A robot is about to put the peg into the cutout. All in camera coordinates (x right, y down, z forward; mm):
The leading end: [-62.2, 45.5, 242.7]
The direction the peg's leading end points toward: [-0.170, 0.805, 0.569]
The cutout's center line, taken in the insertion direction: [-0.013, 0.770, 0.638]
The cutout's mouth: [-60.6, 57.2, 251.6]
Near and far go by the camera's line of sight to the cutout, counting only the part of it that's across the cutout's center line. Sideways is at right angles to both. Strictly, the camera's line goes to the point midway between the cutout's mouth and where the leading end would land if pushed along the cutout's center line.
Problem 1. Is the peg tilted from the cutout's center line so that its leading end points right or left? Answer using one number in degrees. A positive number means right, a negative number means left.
-10
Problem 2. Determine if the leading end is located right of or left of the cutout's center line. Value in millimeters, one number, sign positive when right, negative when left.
-1.5
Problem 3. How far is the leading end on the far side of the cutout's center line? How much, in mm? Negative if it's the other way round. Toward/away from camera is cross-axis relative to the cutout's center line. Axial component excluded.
1.2
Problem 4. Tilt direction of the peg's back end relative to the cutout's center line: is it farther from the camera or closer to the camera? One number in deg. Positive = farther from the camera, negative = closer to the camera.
1
